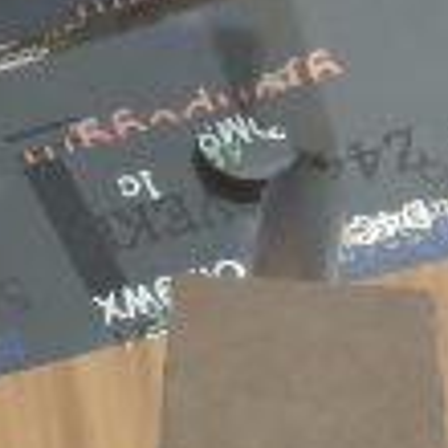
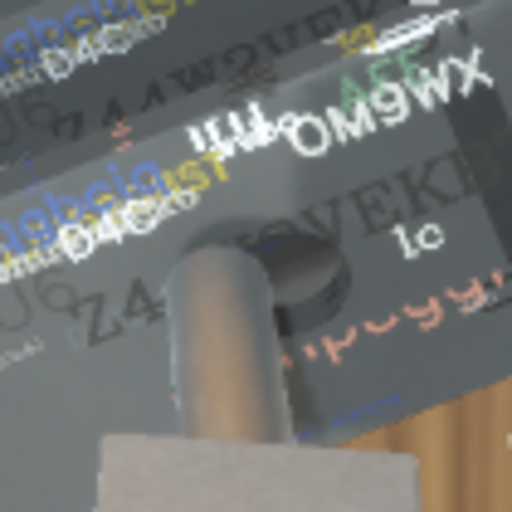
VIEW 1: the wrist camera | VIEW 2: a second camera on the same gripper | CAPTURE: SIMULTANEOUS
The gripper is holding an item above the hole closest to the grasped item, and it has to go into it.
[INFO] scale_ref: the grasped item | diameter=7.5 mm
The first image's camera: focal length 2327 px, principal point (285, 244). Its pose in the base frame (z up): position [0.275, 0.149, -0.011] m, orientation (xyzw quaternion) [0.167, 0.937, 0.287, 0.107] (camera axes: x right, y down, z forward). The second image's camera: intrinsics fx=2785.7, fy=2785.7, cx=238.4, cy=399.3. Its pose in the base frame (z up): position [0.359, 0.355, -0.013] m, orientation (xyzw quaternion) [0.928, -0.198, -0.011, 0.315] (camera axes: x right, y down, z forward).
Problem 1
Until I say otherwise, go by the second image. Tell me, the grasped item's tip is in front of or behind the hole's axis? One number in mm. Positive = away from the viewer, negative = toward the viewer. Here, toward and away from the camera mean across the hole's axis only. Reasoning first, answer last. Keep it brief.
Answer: The second image: tip at (216, 288), hole at (288, 284)
The first image: tip at (303, 203), hole at (243, 161)
Let g be the gap along the axis, d the offset away from the second image's camera, and s the offset to the right in the second image
s ≈ -5.1 mm
In the second image it looks -0.8 mm out along the axis: 0.57 g + 0.82 d + 0.02 s = -0.8
In the first image it looks 2.5 mm out along the axis: 0.56 g - 0.78 d + 0.29 s = 2.5
Solving: g = 3.0 mm, d = -2.9 mm
So: -2.9
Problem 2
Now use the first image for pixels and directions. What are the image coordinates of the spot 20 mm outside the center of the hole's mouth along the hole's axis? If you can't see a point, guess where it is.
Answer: (213, 298)
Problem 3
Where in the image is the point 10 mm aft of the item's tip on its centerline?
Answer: (293, 265)
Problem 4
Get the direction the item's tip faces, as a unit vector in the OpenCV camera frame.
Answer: [0.09, -0.53, 0.85]
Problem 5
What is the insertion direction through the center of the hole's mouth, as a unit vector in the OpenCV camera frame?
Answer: [0.10, -0.57, 0.81]
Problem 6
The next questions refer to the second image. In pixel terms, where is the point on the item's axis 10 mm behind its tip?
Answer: (228, 377)
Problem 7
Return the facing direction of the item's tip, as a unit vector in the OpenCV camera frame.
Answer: [-0.09, -0.64, 0.77]
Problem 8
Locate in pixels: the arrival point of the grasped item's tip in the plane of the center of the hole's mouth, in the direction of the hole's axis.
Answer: (212, 265)
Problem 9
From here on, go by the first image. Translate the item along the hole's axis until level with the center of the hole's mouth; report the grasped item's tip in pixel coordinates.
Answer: (306, 184)
